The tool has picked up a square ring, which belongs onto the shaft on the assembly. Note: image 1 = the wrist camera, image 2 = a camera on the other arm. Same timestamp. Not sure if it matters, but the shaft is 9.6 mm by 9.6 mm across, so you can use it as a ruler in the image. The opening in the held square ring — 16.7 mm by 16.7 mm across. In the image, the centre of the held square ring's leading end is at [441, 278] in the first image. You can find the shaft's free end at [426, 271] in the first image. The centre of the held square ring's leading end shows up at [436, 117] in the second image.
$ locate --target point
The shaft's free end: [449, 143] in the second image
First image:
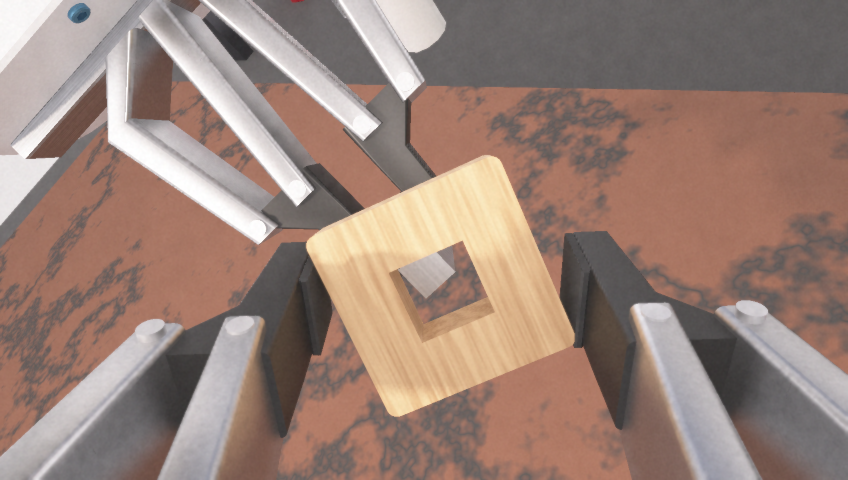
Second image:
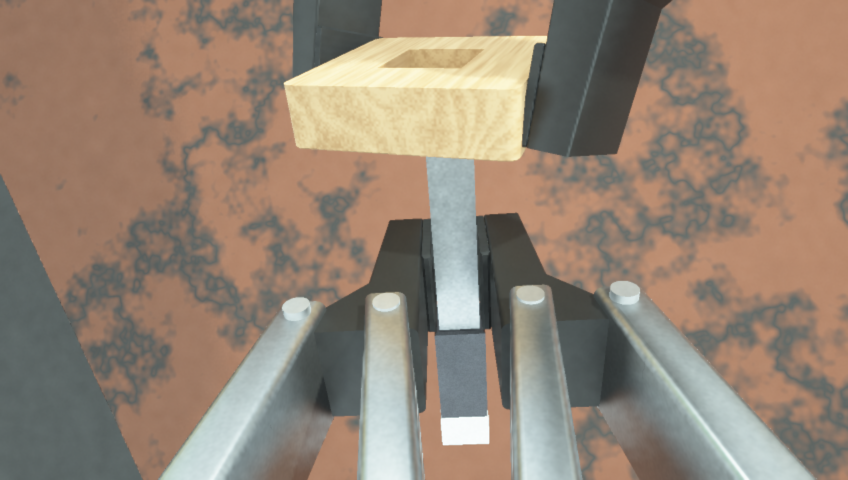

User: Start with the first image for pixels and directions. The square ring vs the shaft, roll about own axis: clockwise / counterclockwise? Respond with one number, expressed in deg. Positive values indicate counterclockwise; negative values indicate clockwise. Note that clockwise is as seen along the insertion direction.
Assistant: -19
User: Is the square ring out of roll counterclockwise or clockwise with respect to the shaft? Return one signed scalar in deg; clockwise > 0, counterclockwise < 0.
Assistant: 19
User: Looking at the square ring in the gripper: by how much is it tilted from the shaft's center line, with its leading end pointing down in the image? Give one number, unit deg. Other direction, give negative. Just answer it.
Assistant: 0
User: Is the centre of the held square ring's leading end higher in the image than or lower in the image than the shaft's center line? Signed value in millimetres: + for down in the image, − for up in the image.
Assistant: 0.5
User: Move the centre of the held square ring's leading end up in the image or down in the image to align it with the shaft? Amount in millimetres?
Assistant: 0.5 mm up
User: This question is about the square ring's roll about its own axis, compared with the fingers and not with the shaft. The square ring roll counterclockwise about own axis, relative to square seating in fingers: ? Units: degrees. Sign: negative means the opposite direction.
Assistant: 22
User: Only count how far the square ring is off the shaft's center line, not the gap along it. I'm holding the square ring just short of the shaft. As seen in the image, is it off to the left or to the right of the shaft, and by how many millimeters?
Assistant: To the right, 3.6 mm
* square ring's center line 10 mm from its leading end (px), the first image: [441, 290]
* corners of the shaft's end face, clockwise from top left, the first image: [397, 270], [427, 242], [455, 271], [425, 298]
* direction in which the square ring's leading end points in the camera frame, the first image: [0.03, -0.18, 0.98]
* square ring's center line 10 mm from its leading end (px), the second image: [433, 68]
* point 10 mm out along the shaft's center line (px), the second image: [446, 95]
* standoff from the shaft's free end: 4.7 mm
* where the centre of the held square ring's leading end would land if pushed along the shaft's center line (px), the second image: [438, 139]
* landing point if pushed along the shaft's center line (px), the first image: [441, 273]
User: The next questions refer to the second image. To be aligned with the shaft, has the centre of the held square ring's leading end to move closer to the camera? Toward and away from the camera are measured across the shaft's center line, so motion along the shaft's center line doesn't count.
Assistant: yes
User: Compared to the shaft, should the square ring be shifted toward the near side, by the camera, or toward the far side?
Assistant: Toward the near side, 2.9 mm.
